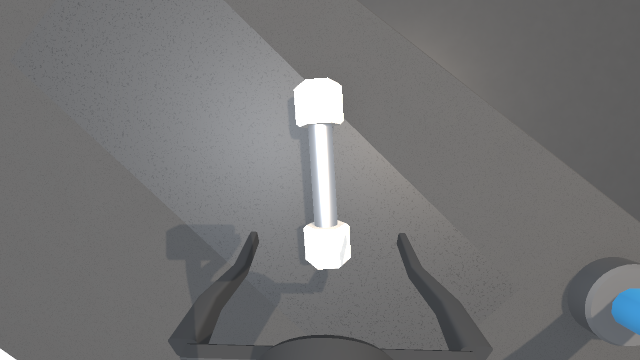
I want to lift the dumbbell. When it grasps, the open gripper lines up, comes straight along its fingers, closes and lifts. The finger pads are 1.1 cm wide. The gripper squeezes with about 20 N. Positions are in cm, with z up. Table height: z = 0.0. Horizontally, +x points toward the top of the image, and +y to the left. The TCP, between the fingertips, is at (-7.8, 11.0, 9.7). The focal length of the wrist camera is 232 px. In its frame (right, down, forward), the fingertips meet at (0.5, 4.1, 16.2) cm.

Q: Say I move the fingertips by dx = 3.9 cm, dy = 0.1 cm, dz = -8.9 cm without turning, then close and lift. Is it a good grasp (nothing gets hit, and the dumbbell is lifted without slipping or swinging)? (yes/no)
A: yes
